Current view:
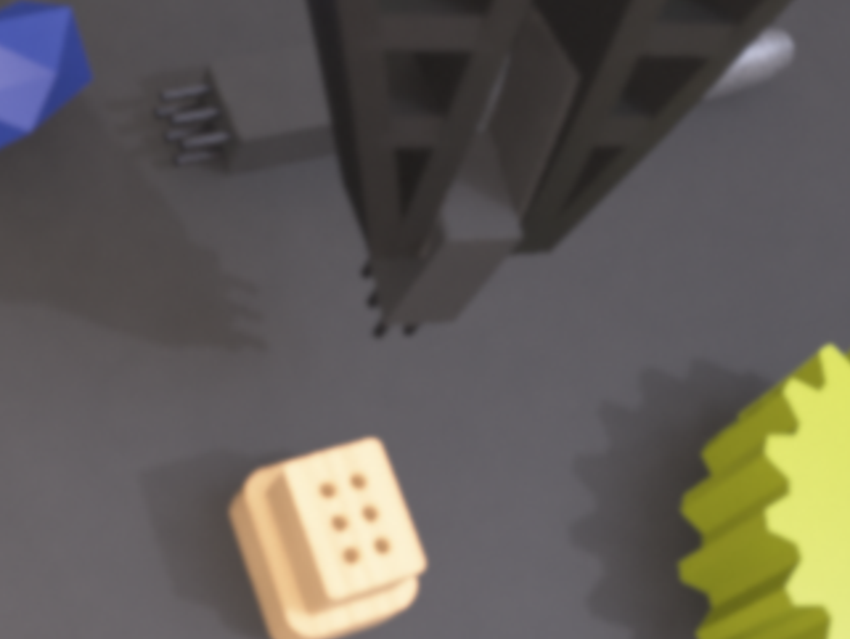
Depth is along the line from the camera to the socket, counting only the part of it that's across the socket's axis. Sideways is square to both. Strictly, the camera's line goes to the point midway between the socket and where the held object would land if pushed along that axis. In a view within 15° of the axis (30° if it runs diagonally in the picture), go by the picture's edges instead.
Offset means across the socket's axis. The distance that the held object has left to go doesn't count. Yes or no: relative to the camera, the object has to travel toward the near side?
Yes
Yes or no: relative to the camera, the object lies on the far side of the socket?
Yes
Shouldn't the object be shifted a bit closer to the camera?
Yes
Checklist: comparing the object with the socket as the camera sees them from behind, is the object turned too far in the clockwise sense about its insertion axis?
Yes
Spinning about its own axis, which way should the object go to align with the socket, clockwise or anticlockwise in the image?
It should go anticlockwise.
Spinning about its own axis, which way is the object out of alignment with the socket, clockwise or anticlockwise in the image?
It's out clockwise.
